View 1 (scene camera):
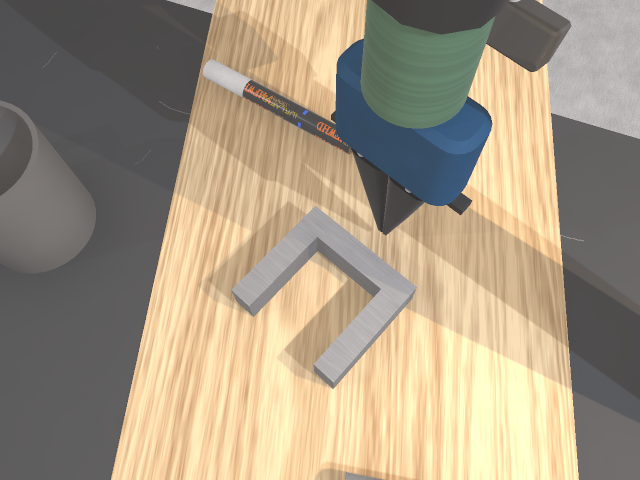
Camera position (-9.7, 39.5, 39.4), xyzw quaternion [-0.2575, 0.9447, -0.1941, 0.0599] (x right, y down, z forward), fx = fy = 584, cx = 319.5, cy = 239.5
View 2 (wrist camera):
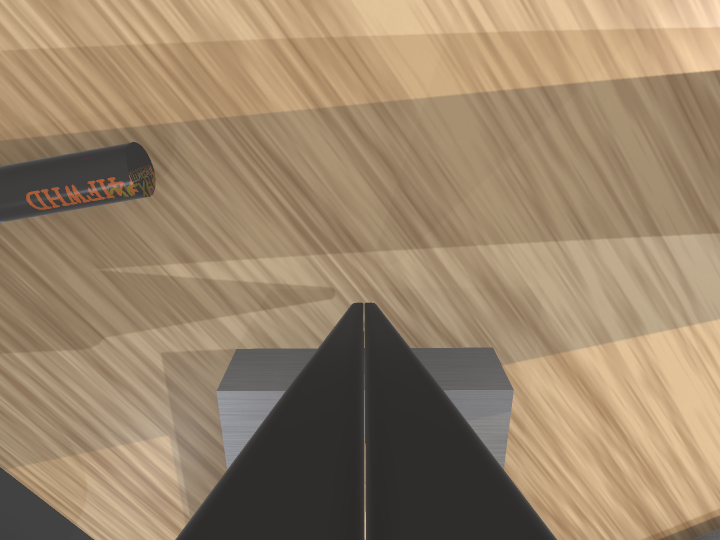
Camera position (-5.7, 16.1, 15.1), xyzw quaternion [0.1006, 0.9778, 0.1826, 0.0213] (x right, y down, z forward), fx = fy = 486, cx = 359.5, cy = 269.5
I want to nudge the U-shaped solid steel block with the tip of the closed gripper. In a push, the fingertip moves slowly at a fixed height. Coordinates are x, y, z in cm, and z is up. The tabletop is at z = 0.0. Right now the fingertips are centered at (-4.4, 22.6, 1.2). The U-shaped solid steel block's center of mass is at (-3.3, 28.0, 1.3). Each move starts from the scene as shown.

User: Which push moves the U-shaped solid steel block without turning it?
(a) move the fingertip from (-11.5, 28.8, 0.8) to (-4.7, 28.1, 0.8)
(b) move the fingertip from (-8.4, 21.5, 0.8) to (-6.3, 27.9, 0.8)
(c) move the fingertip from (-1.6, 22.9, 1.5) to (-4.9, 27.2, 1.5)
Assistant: (a)

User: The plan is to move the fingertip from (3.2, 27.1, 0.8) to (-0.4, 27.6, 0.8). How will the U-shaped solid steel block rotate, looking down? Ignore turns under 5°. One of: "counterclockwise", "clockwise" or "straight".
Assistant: straight

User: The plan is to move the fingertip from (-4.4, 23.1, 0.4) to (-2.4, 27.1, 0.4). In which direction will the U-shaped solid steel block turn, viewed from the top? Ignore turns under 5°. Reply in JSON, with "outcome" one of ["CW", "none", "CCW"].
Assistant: {"outcome": "CCW"}

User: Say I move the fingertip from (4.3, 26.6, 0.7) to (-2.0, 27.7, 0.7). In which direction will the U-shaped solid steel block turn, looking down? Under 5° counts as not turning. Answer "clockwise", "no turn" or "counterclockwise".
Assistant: no turn

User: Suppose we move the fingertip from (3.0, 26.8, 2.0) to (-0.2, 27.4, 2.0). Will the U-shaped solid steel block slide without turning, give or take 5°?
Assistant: Yes

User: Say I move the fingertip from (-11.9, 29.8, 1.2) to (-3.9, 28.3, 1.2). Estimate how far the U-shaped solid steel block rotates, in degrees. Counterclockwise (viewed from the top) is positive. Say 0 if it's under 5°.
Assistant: 0

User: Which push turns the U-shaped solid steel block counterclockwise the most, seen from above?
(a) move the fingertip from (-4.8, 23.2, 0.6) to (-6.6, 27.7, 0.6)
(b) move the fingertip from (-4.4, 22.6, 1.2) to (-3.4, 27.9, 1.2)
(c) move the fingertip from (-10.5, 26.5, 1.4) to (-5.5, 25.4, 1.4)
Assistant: (c)

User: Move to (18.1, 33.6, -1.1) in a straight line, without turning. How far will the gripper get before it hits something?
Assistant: About 3.1 cm

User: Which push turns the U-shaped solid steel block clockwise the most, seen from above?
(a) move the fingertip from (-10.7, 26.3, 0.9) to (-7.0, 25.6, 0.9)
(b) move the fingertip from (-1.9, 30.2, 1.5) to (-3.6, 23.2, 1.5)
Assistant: (b)

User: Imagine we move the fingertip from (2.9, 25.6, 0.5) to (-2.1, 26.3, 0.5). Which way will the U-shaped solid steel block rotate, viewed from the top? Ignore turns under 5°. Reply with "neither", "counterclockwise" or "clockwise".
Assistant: clockwise

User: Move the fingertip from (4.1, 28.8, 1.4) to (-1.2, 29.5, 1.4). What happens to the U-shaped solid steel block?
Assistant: It slides, and turns counterclockwise by about 10° (seen from above).

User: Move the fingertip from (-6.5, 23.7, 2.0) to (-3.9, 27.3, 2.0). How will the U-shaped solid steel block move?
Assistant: It slides along with almost no turn.

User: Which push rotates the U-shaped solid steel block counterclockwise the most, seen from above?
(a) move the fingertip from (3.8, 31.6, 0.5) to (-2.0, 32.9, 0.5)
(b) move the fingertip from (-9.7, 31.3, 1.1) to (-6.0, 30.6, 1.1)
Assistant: (a)
